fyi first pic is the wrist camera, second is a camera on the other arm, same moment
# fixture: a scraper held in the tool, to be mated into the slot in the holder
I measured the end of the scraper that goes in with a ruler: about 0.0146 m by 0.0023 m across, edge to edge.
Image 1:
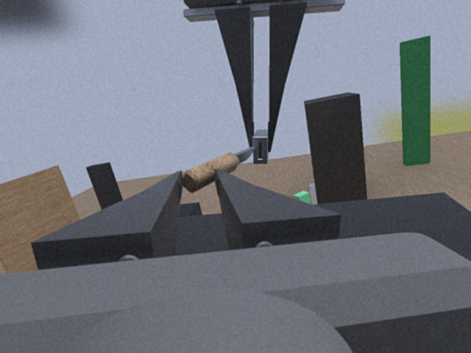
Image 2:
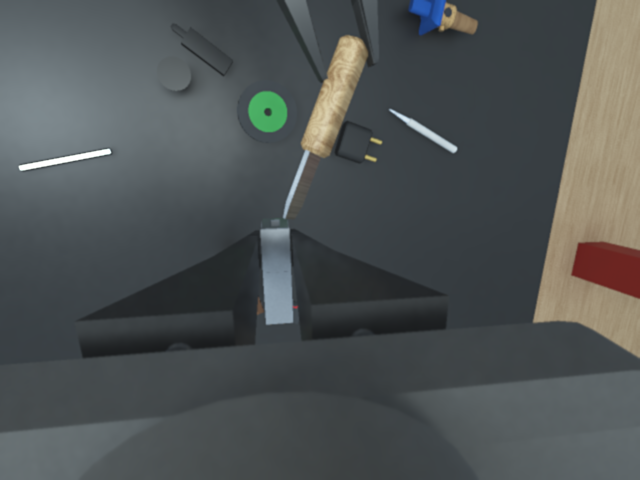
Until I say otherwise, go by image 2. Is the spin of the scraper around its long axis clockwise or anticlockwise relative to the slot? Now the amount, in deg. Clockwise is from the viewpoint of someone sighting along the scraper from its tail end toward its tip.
31° clockwise
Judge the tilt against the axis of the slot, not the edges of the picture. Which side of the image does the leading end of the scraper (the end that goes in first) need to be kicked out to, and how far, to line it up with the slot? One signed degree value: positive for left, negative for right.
-23°
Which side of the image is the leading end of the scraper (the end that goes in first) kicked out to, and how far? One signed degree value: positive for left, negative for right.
23°
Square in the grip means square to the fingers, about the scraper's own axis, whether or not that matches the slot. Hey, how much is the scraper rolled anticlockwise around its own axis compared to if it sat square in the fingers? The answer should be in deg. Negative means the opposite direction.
-30
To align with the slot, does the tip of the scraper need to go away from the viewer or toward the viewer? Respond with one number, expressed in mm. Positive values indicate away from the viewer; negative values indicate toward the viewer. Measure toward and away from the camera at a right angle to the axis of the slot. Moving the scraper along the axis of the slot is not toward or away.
-0.8
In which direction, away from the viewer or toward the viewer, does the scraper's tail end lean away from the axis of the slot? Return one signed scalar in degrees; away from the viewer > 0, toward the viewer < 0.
2
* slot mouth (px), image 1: (260, 150)
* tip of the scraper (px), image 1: (252, 151)
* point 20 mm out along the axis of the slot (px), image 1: (258, 155)
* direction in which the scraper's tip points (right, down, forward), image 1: [0.52, -0.30, 0.80]
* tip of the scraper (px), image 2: (288, 218)
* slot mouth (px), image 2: (274, 222)
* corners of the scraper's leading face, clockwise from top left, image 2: (283, 217), (292, 218), (294, 219), (285, 218)
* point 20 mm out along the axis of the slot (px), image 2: (272, 183)
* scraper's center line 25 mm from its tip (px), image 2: (306, 172)
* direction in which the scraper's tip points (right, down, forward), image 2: [-0.37, 0.92, 0.16]
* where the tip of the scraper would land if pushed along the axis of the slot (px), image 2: (289, 222)
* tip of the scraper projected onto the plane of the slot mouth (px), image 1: (252, 151)
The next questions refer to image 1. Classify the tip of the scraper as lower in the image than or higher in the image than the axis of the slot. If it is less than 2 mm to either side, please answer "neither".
neither
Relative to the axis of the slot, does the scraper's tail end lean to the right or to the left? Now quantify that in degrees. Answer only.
23° left
